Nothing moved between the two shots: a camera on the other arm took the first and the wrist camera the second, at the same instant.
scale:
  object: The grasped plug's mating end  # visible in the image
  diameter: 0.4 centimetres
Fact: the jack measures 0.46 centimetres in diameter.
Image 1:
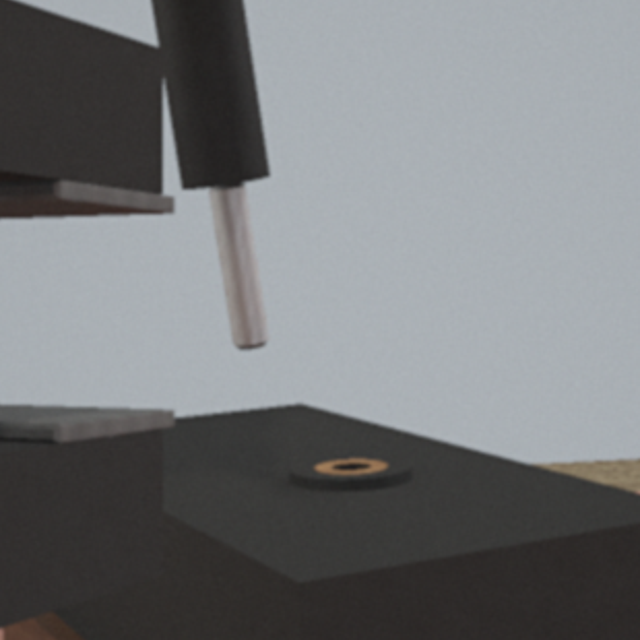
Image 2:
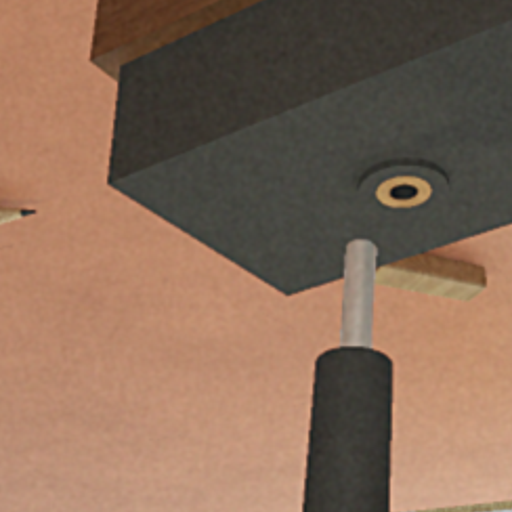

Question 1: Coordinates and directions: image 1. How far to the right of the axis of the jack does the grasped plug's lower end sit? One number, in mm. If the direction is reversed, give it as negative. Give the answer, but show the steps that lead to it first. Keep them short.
Leading end at (252, 346), jack at (351, 467)
Gap along the axis ≈ 14.9 mm
Pushed straight in, it lands at (257, 482)
Its miss has a component of 93.8 px to the left
Scale that way ≈ 8.97 px/mm
Offset = 93.8 / 8.97 = 10.5 mm
Final answer: -10.5

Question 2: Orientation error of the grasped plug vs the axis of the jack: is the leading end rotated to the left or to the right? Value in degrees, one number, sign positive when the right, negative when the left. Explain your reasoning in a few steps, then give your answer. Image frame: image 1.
Leading end at (252, 346)
30 mm back along its center line: (208, 69)
If it were straight, that would be at (240, 67)
The difference has a component of 30.8 px to the left
At about 9.48 px/mm, that's 30.8 / 9.48 = 3.2 mm
Its tail end leans asin(3.2 / 30) = 6° that way, so its leading end points to the right
Final answer: +6

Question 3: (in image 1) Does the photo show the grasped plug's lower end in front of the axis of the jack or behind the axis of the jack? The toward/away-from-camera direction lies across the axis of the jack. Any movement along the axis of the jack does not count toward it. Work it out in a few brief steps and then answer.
Image 1: leading end at (252, 346), jack at (351, 467)
Image 2: leading end at (361, 245), jack at (403, 192)
Let g be the gap along the axis, d the offset away from image 1's camera, and s the offset to the right in image 1
s ≈ -10.5 mm
In image 1 it looks 13.3 mm out along the axis: 0.98 g + 0.19 d + 0.01 s = 13.3
In image 2 it looks -6.2 mm across the axis (right is positive): 1.0 d = -6.2
Solving: g = 14.9 mm, d = -6.2 mm
Final answer: in front

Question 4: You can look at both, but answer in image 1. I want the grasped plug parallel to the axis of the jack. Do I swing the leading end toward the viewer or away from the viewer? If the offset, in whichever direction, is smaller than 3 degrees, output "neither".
toward
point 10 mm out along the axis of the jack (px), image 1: (348, 379)
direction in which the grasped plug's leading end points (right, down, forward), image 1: [0.14, 0.98, 0.17]
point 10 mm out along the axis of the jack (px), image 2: (408, 248)
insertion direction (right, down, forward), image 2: [-0.11, -0.88, 0.47]
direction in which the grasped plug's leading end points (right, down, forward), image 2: [-0.02, -0.83, 0.56]
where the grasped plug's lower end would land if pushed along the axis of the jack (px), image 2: (356, 154)

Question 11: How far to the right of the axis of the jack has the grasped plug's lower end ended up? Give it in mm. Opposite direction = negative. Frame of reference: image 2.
-6.5

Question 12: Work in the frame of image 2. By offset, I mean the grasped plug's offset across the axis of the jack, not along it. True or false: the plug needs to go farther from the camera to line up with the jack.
True

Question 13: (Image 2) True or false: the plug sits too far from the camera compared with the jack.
False
